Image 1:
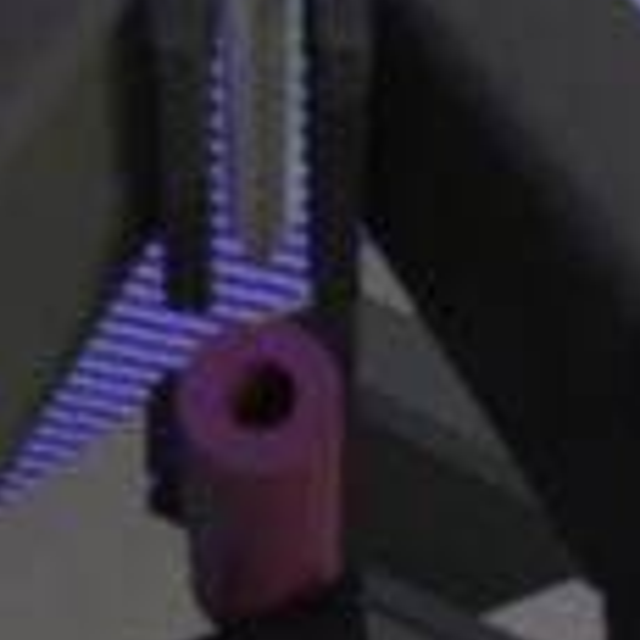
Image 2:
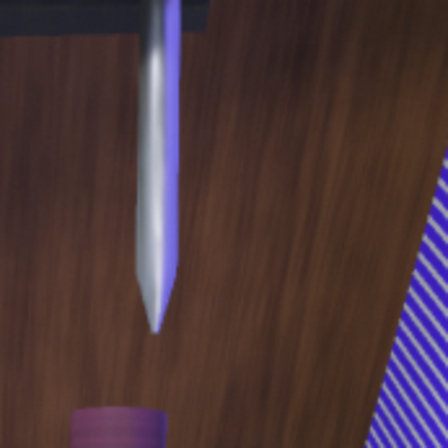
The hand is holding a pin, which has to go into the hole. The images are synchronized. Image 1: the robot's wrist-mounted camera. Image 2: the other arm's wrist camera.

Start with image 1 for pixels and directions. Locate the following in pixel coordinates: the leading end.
(261, 267)
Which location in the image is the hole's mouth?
(260, 394)
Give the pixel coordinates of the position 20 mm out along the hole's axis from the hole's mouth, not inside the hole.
(258, 228)
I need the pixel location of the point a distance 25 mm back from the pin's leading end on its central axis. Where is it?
(258, 34)
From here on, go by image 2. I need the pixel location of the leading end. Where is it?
(155, 333)
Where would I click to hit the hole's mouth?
(118, 413)
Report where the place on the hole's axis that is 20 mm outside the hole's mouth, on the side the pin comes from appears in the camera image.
(121, 233)
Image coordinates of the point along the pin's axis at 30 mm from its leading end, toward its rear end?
(159, 64)
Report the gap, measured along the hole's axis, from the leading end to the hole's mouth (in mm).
8.9 mm
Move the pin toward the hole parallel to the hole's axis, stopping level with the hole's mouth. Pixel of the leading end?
(154, 414)
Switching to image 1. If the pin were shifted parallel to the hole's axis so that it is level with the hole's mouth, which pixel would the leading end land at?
(261, 338)
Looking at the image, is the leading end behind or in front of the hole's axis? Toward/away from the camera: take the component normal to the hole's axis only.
Behind
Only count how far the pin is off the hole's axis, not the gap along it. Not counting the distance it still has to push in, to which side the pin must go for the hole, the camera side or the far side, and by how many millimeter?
To the camera side, 3.9 mm.
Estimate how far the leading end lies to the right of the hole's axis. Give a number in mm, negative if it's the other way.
+0.1
